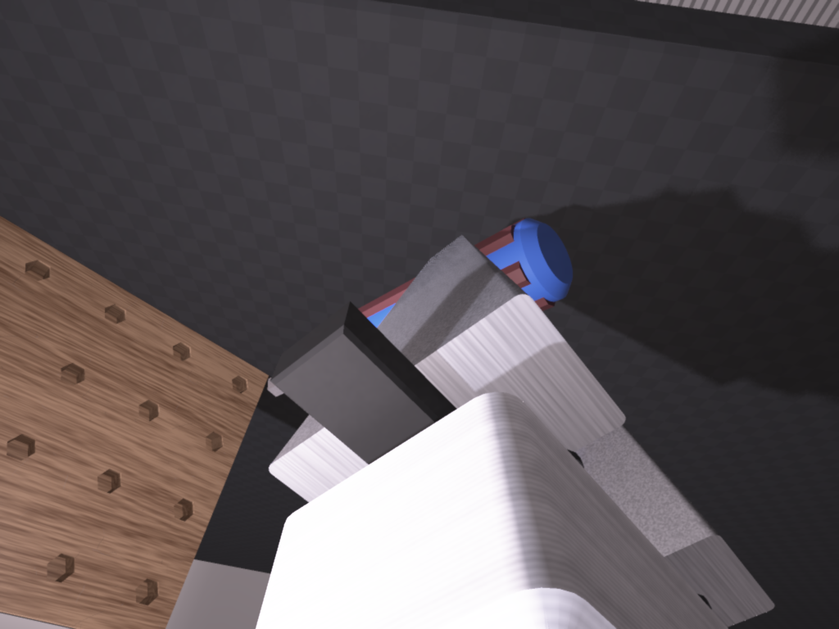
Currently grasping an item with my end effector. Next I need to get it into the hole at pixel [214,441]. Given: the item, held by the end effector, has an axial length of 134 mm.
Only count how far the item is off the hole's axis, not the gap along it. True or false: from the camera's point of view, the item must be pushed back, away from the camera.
False
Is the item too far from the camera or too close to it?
Too far from the camera, by 3.9 mm.
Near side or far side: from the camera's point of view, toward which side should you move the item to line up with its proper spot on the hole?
Near side
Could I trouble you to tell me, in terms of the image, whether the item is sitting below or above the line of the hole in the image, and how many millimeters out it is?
Above, 12.3 mm
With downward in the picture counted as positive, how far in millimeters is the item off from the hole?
-12.3 mm
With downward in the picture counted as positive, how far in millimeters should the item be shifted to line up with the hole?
+12.3 mm
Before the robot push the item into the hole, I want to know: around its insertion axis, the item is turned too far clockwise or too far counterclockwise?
Too far clockwise
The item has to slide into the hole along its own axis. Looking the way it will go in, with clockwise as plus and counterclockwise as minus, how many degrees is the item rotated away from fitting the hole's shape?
+11°
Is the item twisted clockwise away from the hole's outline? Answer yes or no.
Yes
